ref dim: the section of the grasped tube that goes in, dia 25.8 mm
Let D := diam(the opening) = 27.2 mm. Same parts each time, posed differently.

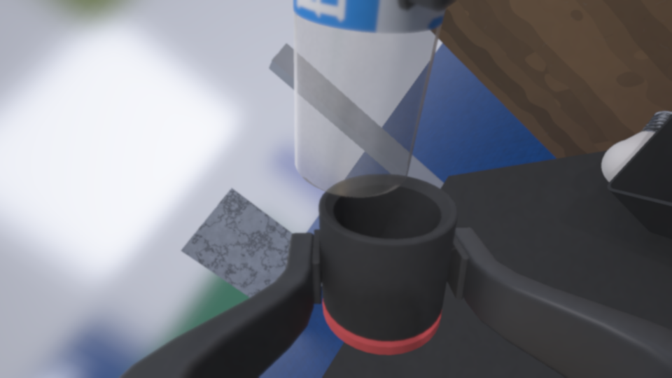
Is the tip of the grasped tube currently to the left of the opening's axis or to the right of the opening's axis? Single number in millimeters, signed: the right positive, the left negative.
-8.8

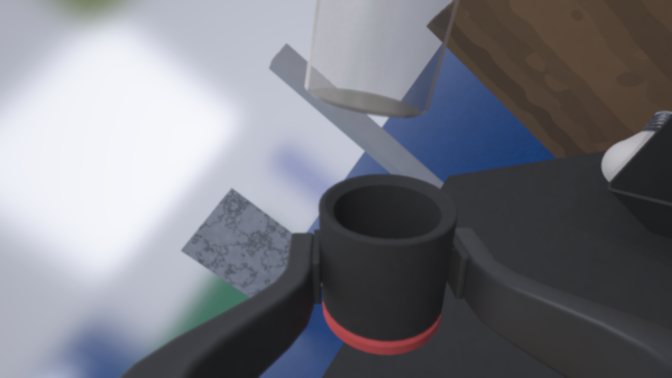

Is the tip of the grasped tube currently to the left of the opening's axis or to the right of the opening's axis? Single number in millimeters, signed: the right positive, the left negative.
-5.8

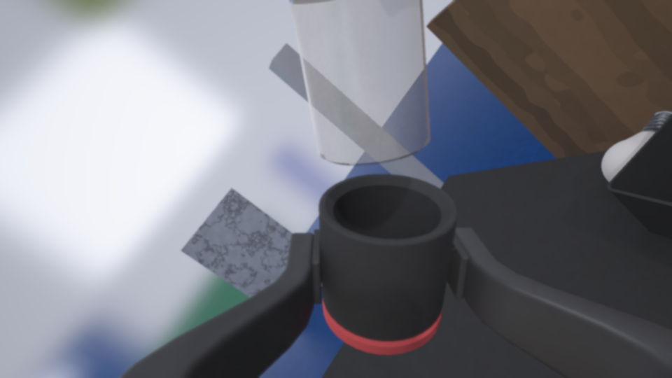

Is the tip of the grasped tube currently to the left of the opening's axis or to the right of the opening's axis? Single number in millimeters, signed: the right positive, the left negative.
-3.8

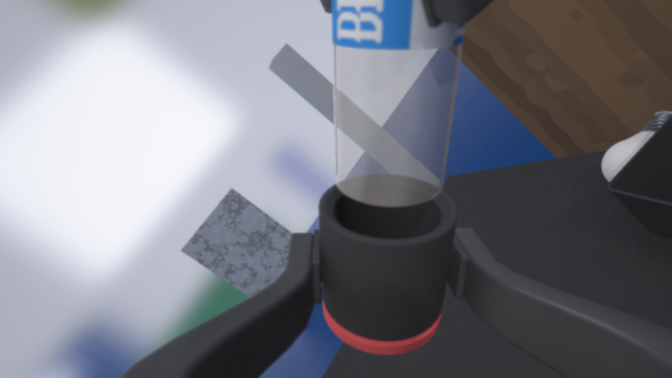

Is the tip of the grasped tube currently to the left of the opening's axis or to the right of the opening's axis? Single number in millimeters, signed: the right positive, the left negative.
0.0

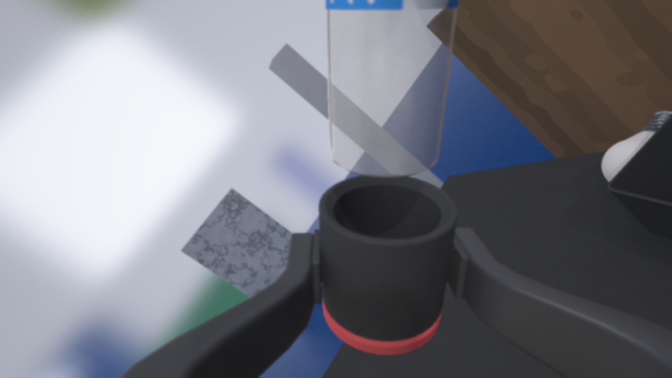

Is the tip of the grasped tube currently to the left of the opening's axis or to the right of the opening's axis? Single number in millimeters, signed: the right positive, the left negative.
-1.5

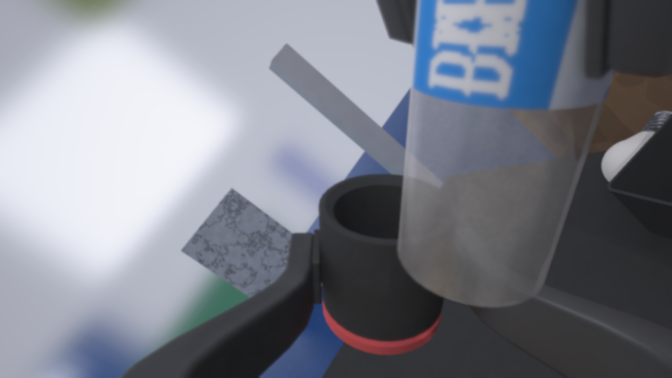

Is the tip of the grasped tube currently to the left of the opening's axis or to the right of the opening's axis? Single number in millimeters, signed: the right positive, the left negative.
18.0

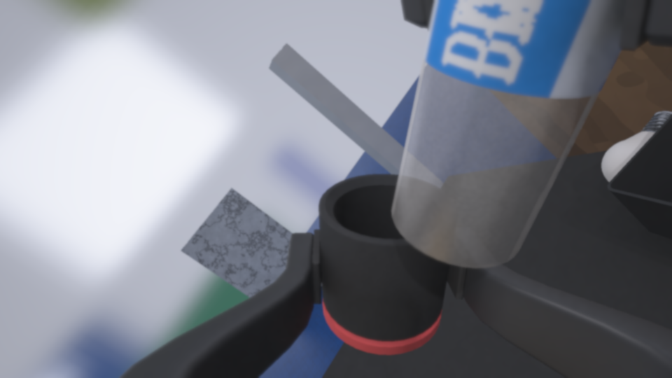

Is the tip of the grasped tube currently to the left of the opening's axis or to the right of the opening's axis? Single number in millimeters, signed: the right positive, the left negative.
15.1

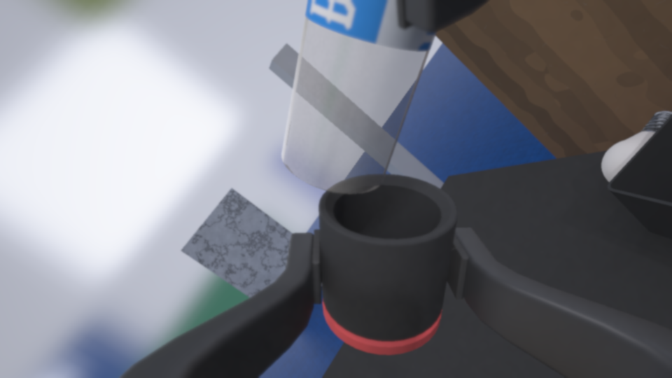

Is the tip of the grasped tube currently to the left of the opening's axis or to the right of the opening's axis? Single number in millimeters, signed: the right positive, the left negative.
-13.6
